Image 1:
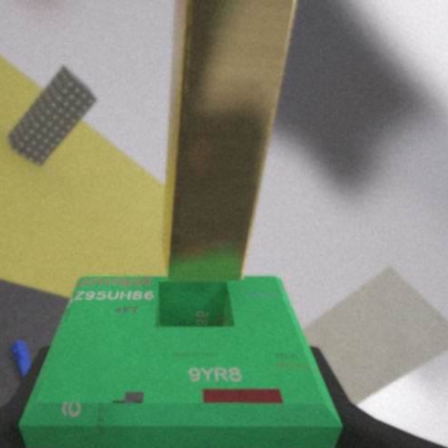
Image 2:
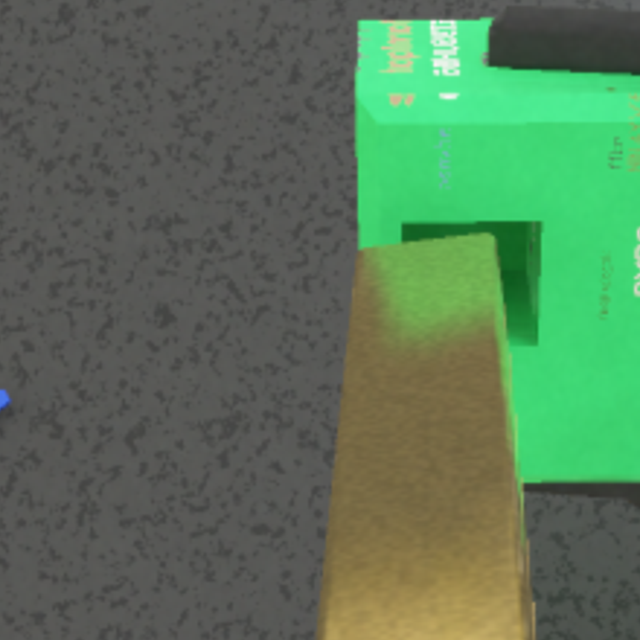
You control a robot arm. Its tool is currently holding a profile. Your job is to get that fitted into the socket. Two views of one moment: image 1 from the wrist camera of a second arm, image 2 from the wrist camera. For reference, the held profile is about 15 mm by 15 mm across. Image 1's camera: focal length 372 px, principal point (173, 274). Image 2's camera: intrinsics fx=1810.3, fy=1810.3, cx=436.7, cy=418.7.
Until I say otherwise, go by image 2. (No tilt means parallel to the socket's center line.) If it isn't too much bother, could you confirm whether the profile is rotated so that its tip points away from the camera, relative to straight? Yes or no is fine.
Yes

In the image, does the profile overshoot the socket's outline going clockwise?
No.

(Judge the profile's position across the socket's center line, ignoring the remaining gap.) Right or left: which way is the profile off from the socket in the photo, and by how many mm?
Left, 4.2 mm

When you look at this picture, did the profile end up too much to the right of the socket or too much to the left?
left

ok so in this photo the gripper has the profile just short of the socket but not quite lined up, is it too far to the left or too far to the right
too far to the left

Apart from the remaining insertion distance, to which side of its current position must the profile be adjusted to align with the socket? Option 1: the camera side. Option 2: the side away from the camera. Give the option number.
2

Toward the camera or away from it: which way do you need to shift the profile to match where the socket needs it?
Away
